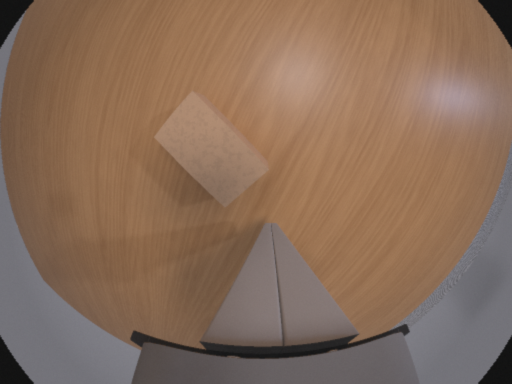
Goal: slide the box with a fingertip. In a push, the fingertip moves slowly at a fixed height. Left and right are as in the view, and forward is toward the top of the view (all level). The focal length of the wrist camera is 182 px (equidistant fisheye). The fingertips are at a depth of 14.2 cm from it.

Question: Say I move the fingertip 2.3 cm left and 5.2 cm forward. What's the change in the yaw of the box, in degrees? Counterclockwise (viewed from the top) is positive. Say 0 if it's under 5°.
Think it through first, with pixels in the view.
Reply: The push goes from (270, 230) to (238, 165).
In the view, it goes mostly up.
The center of mass is at (212, 148).
The push's line passes right of the center of mass.
Pushing up, right of the center of mass, turns it counterclockwise.
Answer: 12

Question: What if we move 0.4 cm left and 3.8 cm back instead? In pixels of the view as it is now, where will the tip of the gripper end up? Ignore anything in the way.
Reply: (263, 263)

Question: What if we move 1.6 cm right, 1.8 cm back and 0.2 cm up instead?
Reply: (288, 248)

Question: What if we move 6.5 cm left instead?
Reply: (191, 227)

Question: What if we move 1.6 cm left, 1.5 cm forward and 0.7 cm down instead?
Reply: (250, 209)

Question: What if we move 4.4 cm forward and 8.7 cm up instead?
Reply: (292, 277)
